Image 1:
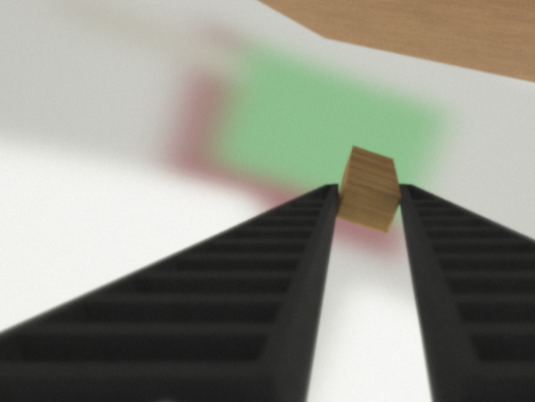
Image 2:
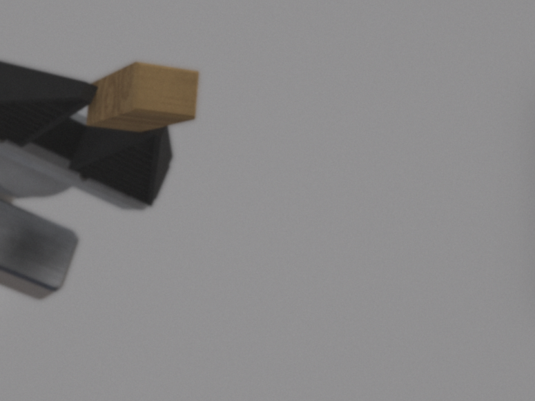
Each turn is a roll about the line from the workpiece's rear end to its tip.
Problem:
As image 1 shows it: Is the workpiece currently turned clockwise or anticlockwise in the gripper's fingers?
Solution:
Clockwise

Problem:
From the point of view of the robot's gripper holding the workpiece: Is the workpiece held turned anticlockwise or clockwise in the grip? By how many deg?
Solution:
Clockwise, 19°

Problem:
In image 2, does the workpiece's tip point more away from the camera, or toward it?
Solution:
Toward

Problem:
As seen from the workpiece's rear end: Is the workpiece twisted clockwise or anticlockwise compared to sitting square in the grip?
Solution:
Clockwise

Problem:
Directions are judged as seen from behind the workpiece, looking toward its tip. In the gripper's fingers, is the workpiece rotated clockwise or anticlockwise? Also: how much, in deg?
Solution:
Clockwise, 19°
